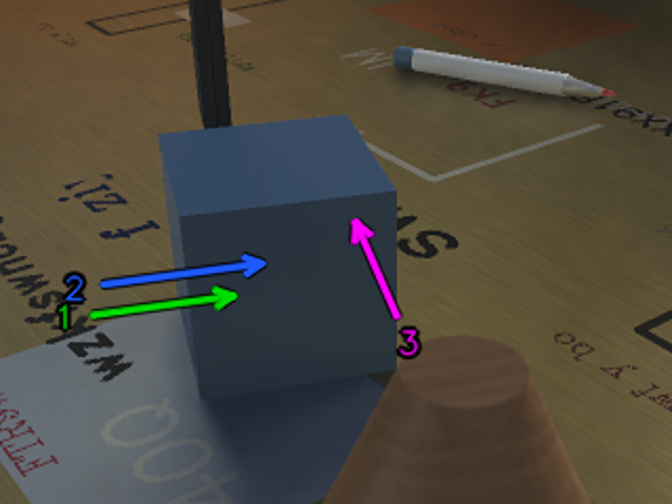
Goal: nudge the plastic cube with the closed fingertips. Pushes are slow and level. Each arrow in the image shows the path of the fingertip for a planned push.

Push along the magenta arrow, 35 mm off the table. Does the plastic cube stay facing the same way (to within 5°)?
No.
